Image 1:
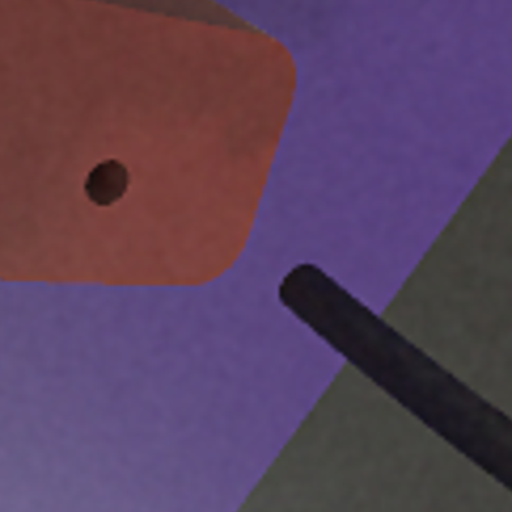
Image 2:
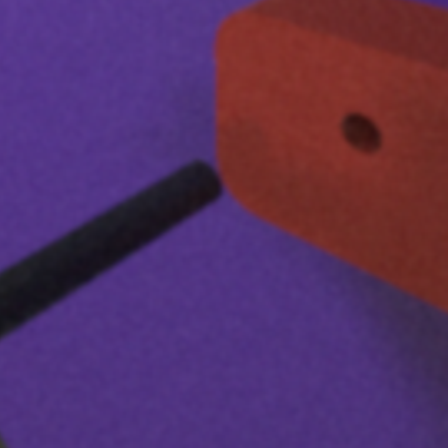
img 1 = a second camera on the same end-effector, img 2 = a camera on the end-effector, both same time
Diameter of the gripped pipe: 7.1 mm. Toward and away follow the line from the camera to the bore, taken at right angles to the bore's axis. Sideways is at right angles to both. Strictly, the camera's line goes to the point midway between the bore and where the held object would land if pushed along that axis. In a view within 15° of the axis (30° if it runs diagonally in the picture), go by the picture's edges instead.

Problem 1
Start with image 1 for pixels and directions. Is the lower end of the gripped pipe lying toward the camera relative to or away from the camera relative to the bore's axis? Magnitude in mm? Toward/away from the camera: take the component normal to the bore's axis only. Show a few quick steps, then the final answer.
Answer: Image 1: tip at x=300, y=285, bore at x=107, y=182
Image 2: tip at x=204, y=180, bore at x=361, y=133
Let g be the gap along the axis, d the offset away from image 1's camera, and s the offset downward in image 1
s ≈ -7.1 mm
In image 1 it looks 28.4 mm out along the axis: 0.63 g + 0.77 d + 0.02 s = 28.4
In image 2 it looks -8.8 mm across the axis (down is positive): -0.99 d - 0.14 s = -8.8
Solving: g = 33.2 mm, d = 9.9 mm
Final answer: Away, 9.9 mm

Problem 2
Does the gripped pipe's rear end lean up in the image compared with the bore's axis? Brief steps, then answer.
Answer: Tip at x=300, y=285
30 mm back along its center line: x=448, y=406
If it were straight, that would be at x=451, y=397
The difference has a component of 8.8 px down in the image
At about 7.94 px/mm, that's 8.8 / 7.94 = 1.1 mm
Its rear end leans asin(1.1 / 30) = 2° that way, so its tip points up in the image
Final answer: No
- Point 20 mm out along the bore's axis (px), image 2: x=308, y=174
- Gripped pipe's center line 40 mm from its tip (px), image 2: x=49, y=274
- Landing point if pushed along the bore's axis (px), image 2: x=298, y=115
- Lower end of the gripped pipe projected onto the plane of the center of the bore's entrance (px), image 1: x=173, y=182
